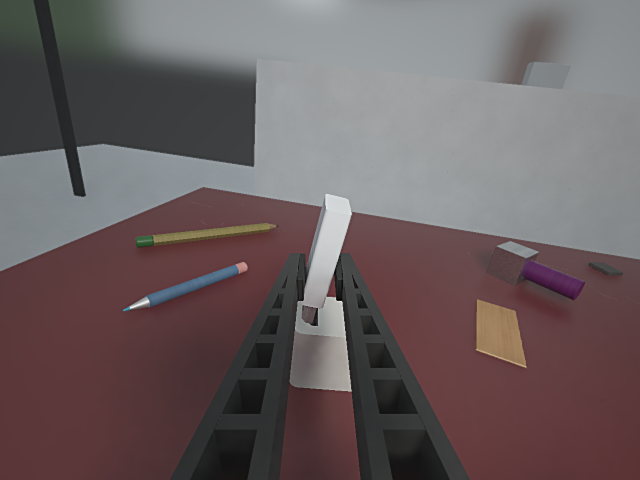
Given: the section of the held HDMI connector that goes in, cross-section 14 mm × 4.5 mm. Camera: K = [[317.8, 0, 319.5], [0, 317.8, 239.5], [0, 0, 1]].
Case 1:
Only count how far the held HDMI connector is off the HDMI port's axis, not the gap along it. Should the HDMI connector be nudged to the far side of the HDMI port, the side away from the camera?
Yes
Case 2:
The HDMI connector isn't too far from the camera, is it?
No, it isn't.
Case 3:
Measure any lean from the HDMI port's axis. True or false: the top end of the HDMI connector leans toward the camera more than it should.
True
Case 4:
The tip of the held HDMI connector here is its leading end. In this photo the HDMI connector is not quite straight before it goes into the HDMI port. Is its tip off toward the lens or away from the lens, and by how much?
Away from the lens, 2°
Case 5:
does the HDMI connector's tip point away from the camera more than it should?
yes
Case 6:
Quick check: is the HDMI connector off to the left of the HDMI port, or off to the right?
It's off to the left.
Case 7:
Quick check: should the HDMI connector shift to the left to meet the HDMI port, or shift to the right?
It should shift to the right.
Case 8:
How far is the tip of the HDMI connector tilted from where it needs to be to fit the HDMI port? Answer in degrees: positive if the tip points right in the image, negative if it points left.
-8°
